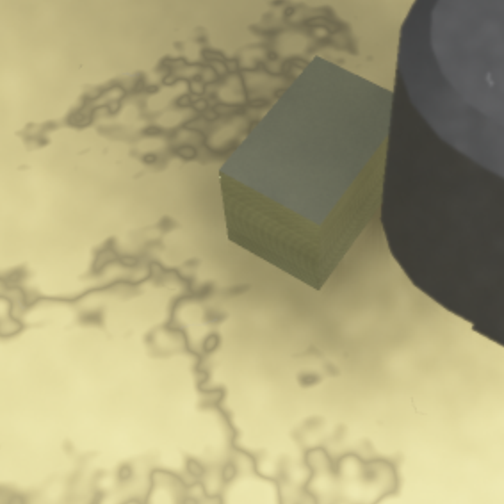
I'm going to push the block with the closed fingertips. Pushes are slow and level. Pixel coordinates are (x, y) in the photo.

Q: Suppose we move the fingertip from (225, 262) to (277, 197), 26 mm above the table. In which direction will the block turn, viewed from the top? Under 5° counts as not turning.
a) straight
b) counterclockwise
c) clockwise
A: a
